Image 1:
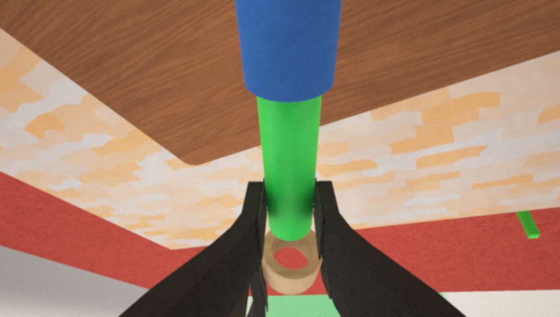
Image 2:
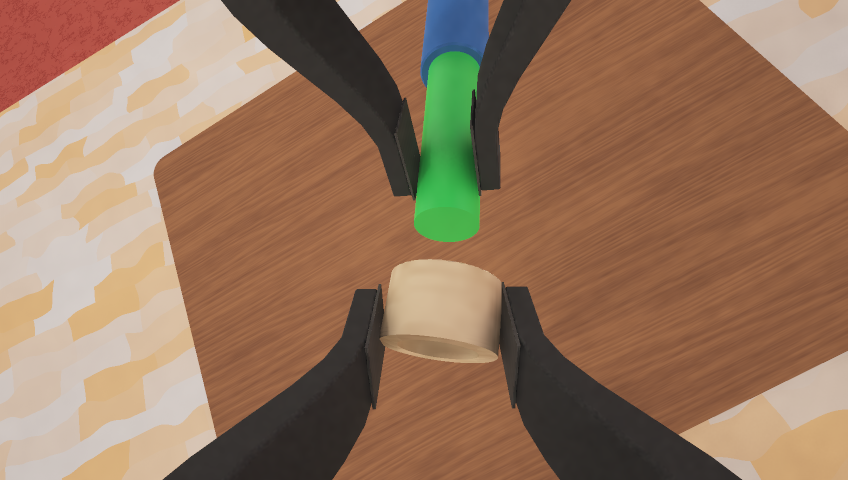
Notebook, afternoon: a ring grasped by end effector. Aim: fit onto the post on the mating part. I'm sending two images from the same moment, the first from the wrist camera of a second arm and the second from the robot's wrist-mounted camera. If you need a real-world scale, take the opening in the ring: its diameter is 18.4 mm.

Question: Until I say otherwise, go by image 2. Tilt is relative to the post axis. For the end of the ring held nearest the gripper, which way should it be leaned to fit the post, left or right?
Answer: right
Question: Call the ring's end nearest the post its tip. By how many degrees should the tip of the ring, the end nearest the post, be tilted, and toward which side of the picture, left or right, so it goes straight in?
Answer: 4° to the left
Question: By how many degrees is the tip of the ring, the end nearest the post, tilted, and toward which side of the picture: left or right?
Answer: 4° to the right
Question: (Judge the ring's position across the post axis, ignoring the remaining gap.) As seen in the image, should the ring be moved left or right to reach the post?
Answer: Left
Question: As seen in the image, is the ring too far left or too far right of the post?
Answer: Too far right
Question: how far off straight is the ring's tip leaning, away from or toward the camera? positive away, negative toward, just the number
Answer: -5°
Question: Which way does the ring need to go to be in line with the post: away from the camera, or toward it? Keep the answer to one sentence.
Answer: It needs to go away from the camera.
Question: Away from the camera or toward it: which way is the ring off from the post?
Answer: toward
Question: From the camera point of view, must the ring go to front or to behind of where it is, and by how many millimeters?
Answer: To behind, 1.7 mm
